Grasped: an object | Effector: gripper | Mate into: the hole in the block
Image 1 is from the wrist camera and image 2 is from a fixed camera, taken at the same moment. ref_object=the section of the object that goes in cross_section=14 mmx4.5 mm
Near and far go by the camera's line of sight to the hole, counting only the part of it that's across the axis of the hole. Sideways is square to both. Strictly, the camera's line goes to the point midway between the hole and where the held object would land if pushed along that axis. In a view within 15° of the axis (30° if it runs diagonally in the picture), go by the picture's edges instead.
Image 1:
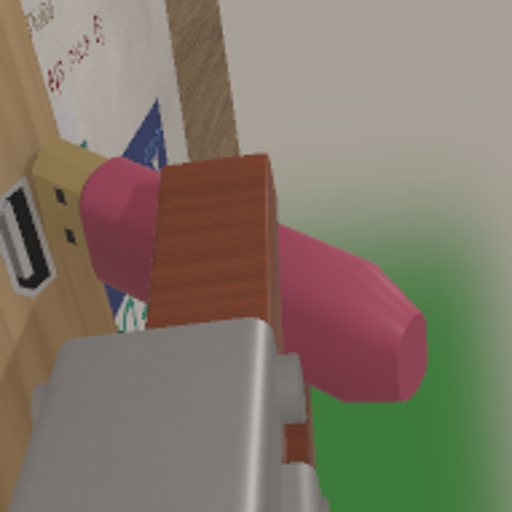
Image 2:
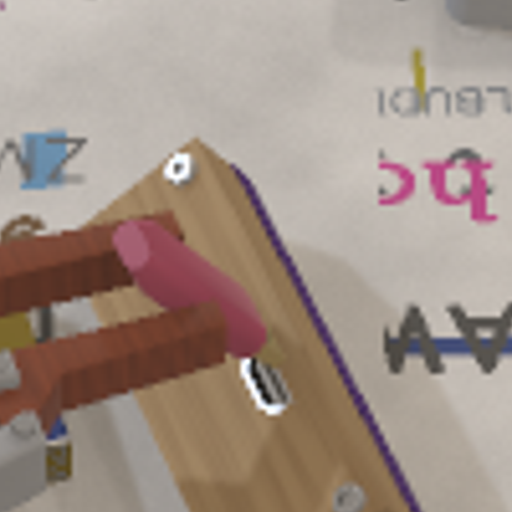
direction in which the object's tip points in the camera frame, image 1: [-0.80, -0.25, 0.54]
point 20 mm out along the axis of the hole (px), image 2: x=210, y=338
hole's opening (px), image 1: x=22, y=243
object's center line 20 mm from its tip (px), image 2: x=210, y=302
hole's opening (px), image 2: x=265, y=380
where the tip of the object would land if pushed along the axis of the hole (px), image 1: x=34, y=185
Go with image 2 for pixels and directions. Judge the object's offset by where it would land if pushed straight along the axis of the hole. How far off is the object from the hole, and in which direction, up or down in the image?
5.8 mm up
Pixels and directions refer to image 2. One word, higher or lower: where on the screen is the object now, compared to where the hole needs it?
higher
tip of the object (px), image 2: x=263, y=339
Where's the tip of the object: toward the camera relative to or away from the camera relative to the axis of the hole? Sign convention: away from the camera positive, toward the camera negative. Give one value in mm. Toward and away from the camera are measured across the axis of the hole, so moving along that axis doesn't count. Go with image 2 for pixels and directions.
+4.1
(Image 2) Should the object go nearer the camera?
Yes
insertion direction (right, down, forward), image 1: [-0.79, -0.20, 0.58]
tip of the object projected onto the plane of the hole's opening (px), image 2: x=270, y=345
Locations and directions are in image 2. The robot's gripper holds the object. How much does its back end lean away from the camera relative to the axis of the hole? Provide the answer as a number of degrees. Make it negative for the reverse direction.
-4
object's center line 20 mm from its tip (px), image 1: x=185, y=253
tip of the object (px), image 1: x=51, y=192
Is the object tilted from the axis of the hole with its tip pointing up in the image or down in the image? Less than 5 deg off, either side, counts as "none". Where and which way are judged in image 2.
none
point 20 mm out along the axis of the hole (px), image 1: x=150, y=299
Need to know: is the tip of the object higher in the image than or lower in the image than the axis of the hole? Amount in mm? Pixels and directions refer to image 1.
6.7 mm higher
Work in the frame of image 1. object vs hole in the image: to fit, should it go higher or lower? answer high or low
low
